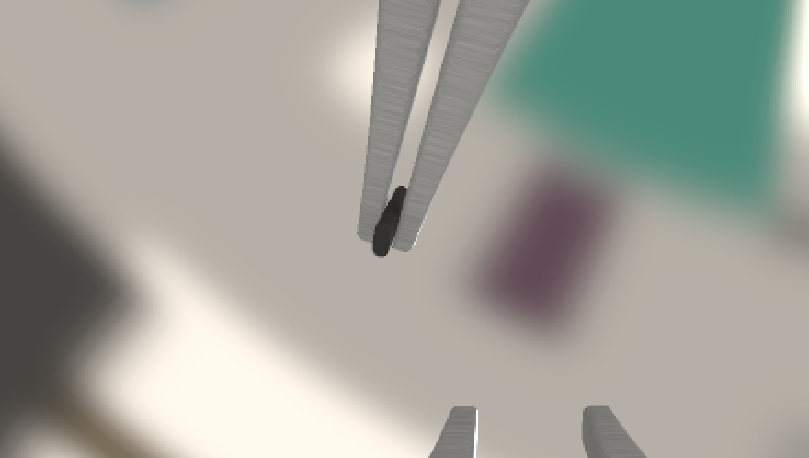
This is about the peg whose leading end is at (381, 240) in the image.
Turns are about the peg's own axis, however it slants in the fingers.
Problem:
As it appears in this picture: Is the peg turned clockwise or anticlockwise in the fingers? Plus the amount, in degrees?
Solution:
Anticlockwise, 7°
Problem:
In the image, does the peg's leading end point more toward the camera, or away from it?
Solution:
Toward
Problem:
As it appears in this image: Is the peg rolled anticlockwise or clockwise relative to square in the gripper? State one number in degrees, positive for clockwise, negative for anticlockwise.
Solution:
-7
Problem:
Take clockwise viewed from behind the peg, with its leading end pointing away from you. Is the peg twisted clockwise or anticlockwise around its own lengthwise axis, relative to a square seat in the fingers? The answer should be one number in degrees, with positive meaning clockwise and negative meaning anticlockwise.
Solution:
7
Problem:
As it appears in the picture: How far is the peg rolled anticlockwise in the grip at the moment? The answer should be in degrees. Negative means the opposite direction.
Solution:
7
